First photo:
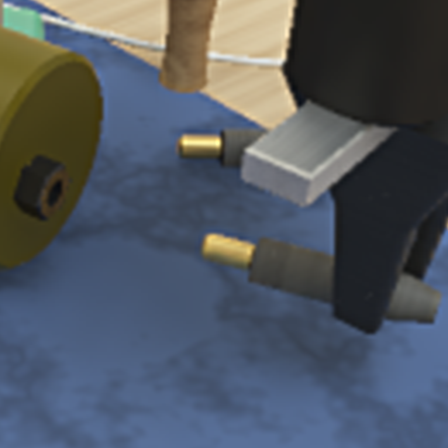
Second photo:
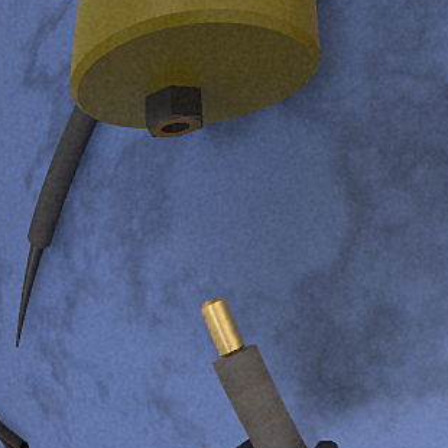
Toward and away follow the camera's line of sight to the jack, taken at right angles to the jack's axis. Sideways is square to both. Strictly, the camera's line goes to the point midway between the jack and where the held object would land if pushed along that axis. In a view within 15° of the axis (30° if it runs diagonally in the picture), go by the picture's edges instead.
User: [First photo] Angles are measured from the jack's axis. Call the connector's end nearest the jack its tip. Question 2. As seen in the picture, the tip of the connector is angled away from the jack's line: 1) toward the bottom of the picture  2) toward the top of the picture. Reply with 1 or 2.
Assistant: 1

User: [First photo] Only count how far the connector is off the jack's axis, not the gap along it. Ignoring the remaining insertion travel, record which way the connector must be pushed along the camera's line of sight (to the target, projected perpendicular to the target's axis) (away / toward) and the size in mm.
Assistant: Toward, 2.3 mm

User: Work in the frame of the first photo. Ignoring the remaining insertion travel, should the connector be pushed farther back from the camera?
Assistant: No.

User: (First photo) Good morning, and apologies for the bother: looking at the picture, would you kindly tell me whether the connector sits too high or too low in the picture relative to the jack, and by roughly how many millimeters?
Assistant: Too high, by 1.7 mm

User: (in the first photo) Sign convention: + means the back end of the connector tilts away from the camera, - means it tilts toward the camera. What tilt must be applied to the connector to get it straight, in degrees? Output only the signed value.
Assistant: -9

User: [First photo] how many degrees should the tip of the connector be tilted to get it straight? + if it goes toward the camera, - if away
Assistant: -9°
